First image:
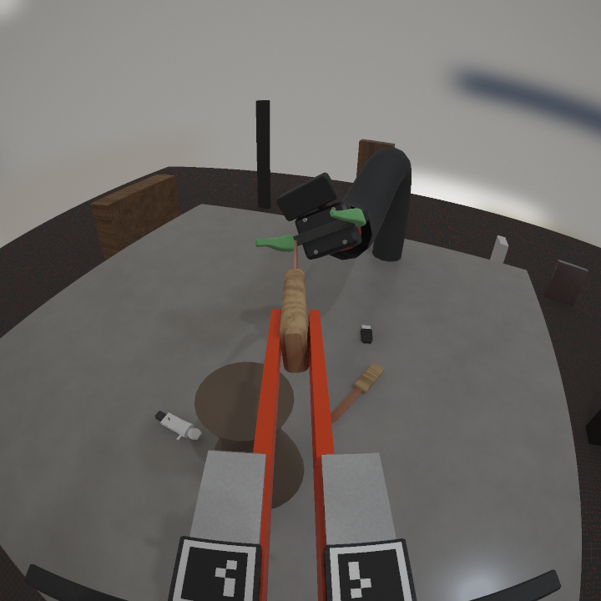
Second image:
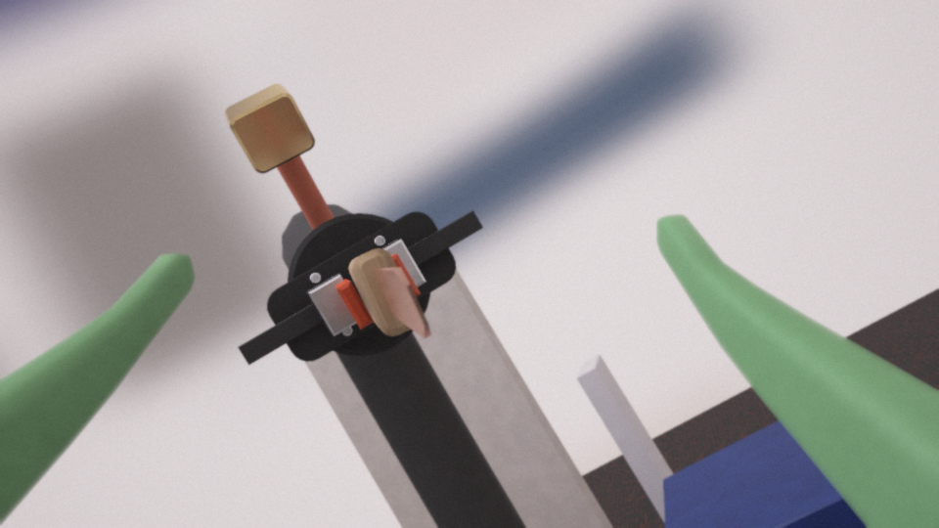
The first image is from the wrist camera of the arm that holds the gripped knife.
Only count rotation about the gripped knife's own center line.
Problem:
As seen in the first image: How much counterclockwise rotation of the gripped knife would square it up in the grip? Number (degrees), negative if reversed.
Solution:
-5.8
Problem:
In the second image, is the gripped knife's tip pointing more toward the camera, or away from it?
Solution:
toward
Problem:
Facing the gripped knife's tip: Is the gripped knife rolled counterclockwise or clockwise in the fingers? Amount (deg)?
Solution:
clockwise, 5.8 degrees
